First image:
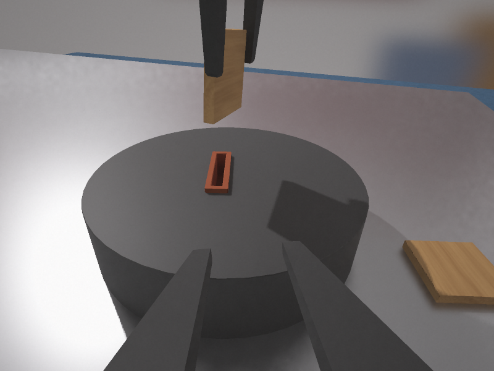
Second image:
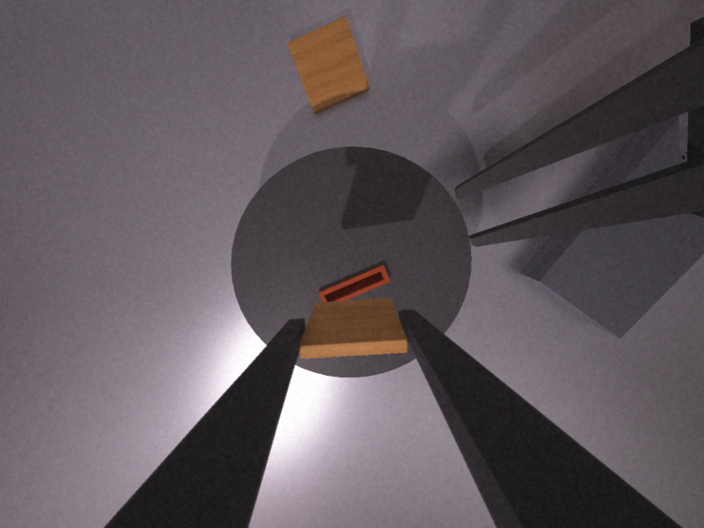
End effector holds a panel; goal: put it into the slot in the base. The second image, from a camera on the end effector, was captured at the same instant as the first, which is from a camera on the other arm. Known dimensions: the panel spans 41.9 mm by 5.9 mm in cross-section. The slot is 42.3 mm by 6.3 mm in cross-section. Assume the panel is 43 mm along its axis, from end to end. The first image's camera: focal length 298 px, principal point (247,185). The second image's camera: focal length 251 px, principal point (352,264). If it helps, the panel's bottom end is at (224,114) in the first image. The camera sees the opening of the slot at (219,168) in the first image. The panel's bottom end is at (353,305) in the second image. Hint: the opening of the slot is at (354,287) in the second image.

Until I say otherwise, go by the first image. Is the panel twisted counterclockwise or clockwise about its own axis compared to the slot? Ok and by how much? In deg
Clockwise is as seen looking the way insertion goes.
clockwise, 19°
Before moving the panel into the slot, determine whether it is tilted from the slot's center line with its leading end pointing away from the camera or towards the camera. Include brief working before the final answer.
If it were straight, the panel would be seen about 72° from end-on
It's seen about 75° from end-on
Its tail end leans 75 - 72 = 3° away from the camera, so its leading end points towards the camera
So: towards
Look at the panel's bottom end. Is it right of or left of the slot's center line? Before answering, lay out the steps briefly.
Leading end at (224,114), slot at (219,168)
Gap along the axis ≈ 34.1 mm
Pushed straight in, it lands at (224,167)
Its miss has a component of 5.2 px right
Scale that way ≈ 1.6 px/mm
Offset = 5.2 / 1.6 = 3.2 mm
So: right
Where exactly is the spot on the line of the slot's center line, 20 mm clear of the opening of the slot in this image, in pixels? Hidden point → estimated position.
(218,138)
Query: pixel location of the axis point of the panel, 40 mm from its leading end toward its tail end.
(227,36)
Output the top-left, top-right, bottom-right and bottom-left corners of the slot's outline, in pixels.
(217,153), (226,153), (222,185), (211,185)
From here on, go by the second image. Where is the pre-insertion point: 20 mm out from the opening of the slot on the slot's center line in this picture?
(356,298)
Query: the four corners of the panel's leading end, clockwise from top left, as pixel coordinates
(315,302), (391,297), (391,307), (316,312)
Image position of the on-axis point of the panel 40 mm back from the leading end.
(353,344)
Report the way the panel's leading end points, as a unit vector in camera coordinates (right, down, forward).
[0.01, -0.24, 0.97]
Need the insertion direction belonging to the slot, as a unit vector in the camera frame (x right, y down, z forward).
[-0.05, -0.26, 0.96]
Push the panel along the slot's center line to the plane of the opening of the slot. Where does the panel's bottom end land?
(350,284)
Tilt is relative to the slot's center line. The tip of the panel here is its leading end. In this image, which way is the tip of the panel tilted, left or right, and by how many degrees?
Right, 3 degrees
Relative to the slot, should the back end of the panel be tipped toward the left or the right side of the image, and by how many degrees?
Toward the right side, 3 degrees
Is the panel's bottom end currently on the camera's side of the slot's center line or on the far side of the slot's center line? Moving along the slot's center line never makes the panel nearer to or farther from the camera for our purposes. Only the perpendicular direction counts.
camera's side
